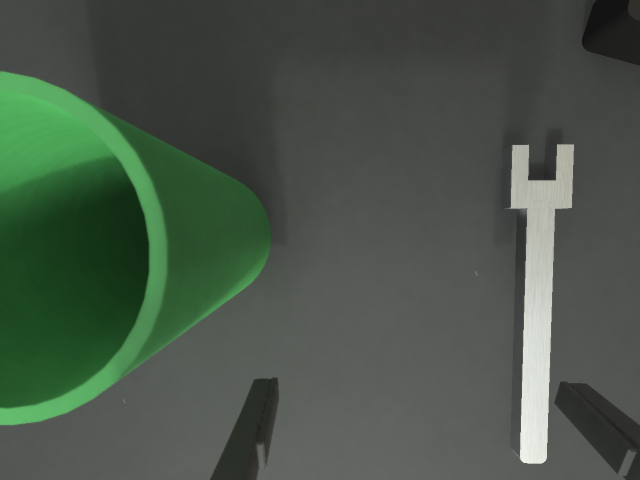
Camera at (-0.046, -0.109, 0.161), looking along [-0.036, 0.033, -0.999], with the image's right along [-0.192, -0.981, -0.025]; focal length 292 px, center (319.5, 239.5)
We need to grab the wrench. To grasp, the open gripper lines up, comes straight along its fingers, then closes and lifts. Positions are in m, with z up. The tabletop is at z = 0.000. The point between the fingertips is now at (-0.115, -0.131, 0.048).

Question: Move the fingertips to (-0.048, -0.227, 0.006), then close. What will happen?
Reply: It's held firmly, and lifts cleanly.
